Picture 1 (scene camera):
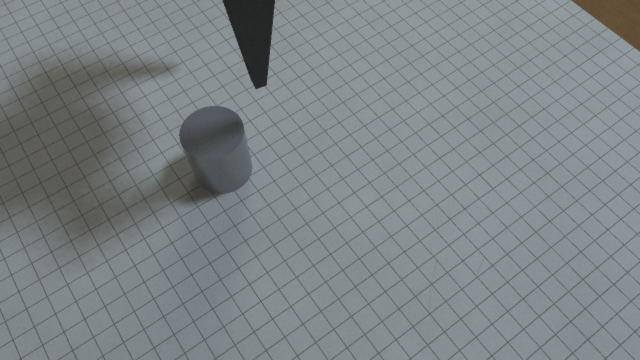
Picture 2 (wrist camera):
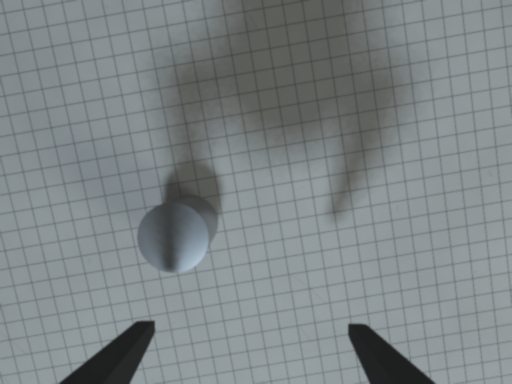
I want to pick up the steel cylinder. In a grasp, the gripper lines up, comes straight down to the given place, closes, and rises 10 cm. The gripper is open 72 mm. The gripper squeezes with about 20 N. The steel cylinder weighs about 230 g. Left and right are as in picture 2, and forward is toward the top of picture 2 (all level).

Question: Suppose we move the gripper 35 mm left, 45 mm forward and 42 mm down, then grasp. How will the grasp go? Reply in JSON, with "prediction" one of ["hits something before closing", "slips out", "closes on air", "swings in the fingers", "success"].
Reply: {"prediction": "slips out"}
